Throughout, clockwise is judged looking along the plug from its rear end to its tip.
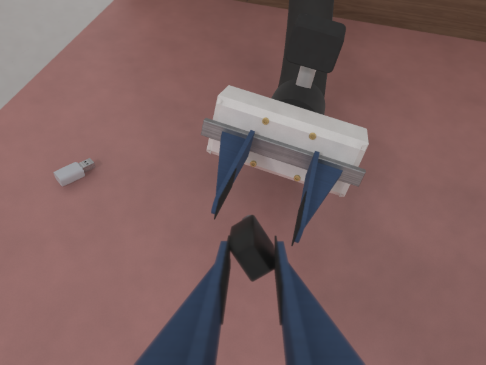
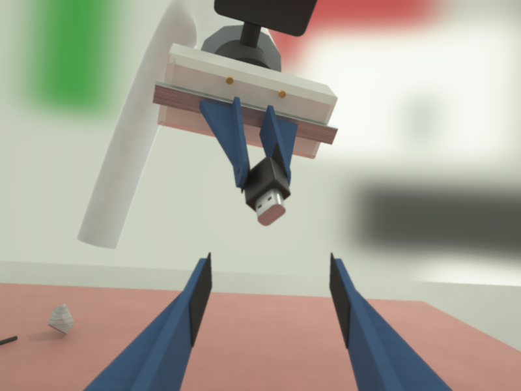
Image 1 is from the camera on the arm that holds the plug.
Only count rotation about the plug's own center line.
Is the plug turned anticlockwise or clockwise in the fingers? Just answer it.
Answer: Anticlockwise
